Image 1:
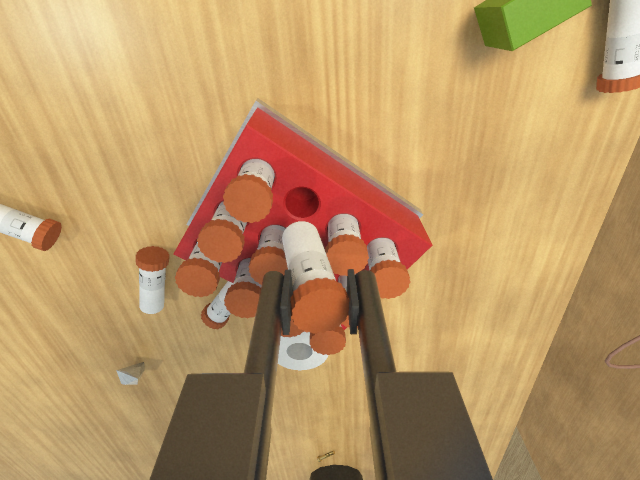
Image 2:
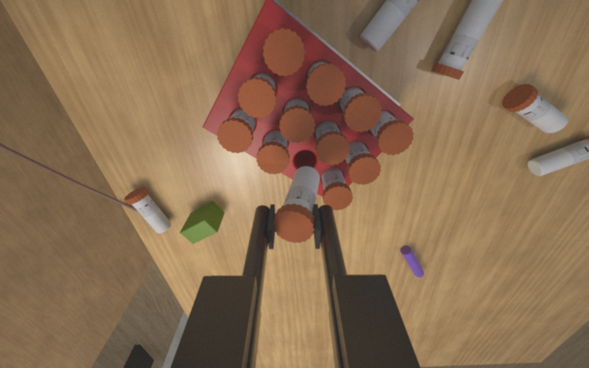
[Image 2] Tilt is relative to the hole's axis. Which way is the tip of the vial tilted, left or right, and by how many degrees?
Right, 11 degrees
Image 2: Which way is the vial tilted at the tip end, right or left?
Right
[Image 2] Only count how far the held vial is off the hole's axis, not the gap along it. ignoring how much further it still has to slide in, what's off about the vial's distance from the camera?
it's too close
